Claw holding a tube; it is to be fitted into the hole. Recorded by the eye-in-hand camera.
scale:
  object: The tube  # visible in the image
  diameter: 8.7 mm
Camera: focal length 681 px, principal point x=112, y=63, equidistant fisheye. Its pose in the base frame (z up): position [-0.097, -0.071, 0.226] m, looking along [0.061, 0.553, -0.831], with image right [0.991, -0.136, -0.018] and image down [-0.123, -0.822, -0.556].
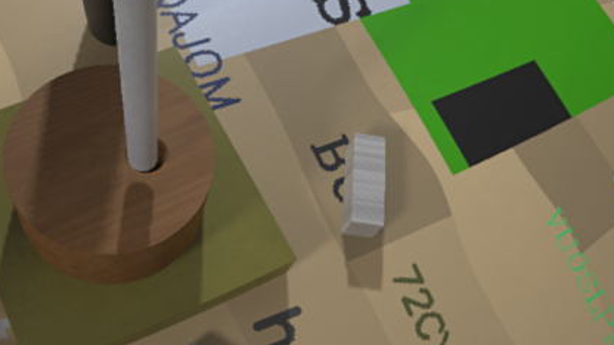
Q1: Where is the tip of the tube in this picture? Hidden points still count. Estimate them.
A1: x=142, y=157
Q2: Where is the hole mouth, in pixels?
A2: x=146, y=154
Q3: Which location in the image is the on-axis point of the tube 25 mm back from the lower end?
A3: x=141, y=120
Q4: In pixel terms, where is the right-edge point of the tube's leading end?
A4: x=157, y=158
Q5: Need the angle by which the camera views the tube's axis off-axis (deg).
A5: 24
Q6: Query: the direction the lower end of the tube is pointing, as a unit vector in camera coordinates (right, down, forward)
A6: [0.06, 0.52, 0.85]
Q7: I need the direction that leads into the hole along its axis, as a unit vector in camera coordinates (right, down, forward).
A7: [0.02, 0.56, 0.83]
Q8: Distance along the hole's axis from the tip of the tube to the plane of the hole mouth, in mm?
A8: 5.4 mm
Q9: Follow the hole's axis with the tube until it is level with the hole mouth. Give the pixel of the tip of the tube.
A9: x=142, y=165
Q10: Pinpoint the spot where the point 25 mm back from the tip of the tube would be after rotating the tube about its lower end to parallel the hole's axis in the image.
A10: x=144, y=116
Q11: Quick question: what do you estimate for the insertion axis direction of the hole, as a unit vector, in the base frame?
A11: [0.00, 0.00, -1.00]
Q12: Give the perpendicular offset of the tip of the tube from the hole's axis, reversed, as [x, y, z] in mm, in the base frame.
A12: [1.9, 3.3, 0.0]
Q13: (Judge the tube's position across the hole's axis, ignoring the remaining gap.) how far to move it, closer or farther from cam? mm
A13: farther, 3.6 mm
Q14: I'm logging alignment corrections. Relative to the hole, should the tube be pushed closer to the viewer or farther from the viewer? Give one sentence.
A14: It should be pushed farther from the viewer.
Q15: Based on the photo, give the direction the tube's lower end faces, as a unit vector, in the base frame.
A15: [0.04, 0.03, -1.00]
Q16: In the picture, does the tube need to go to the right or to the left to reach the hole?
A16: It needs to go to the right.
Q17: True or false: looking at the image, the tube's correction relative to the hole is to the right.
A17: True
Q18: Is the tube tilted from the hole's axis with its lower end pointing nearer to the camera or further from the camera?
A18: further
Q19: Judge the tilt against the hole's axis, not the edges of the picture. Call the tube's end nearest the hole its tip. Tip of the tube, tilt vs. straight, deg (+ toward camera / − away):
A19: -2°
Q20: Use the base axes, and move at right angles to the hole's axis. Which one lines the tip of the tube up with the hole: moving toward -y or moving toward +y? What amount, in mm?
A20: 3.3 mm +y
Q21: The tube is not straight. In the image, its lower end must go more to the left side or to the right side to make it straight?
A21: left
